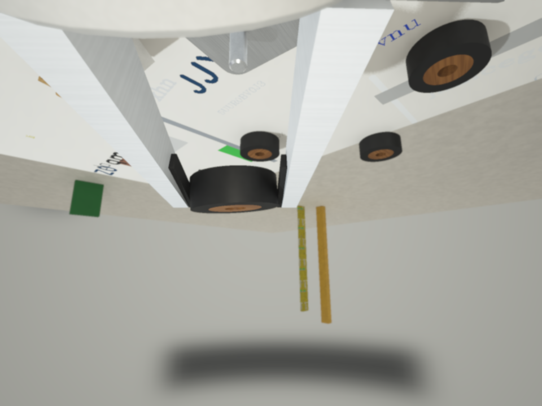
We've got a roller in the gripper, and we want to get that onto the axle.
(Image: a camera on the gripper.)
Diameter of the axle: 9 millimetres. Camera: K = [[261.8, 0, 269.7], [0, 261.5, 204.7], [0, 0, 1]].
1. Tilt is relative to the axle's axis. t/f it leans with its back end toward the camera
false
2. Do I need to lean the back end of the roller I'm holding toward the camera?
Yes.
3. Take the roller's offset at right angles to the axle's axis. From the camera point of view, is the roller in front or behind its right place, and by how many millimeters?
Behind, 3.6 mm
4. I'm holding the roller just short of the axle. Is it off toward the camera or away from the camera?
It's off away from the camera.
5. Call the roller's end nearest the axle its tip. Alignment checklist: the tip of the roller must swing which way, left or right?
right
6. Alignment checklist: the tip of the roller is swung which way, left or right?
left
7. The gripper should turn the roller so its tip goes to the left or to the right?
So the tip goes to the right.
